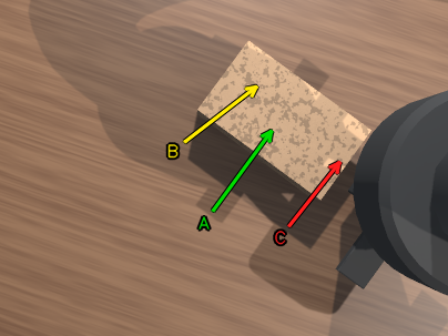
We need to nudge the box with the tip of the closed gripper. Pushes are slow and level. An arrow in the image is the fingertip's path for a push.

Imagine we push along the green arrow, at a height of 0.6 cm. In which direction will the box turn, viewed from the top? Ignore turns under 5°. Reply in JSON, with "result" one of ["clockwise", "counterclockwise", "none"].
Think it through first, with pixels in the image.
The push goes from [213, 210] to [271, 131].
In the image, it goes mostly up.
The center of mass is at [281, 121].
The push's line passes through the center of mass.
Pushing up, through the center of mass, slides it with almost no turn.
Answer: {"result": "none"}
